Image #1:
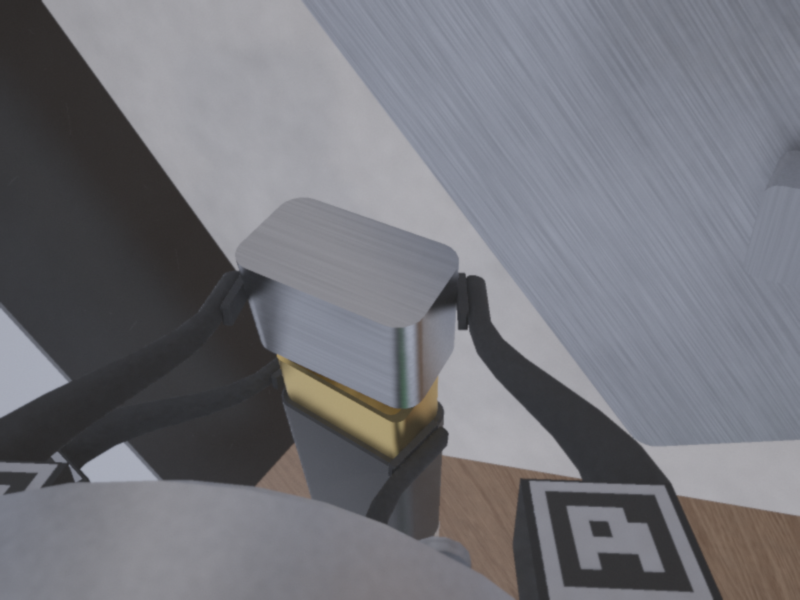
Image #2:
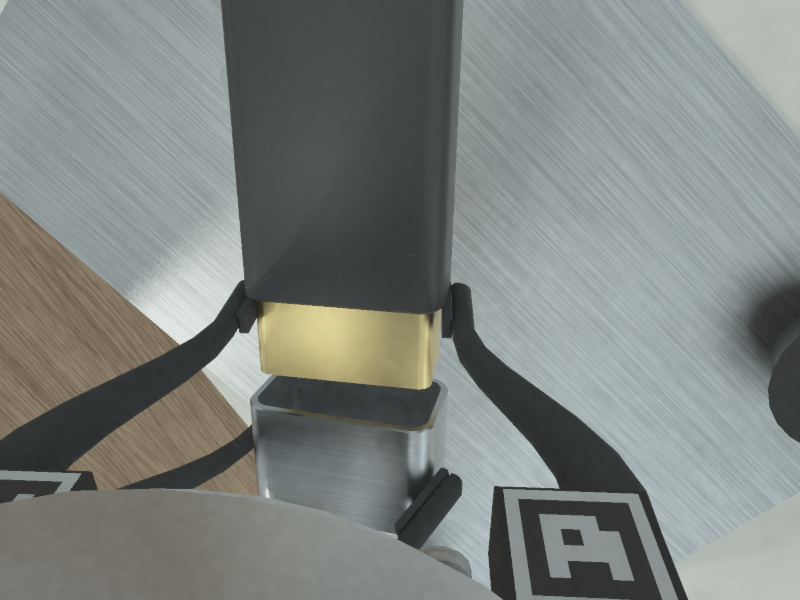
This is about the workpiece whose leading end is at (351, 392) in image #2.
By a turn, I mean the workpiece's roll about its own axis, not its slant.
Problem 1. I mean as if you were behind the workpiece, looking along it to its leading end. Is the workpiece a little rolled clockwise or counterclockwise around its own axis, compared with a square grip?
Clockwise
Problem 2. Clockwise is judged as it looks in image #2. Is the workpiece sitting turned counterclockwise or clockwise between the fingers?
Counterclockwise
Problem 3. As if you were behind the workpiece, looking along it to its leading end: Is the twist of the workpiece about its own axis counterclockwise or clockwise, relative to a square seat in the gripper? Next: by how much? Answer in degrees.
26° clockwise
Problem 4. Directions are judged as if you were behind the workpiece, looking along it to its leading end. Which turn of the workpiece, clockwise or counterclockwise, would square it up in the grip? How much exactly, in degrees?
26° counterclockwise
